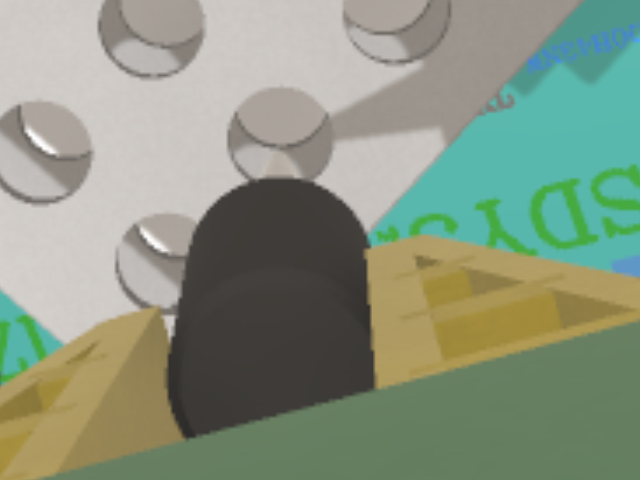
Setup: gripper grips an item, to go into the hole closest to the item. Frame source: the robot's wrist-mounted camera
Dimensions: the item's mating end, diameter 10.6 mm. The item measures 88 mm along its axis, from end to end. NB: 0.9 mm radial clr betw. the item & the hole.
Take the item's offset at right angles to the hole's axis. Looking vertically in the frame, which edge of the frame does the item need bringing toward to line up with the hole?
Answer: The top edge

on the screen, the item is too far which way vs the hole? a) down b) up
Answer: a
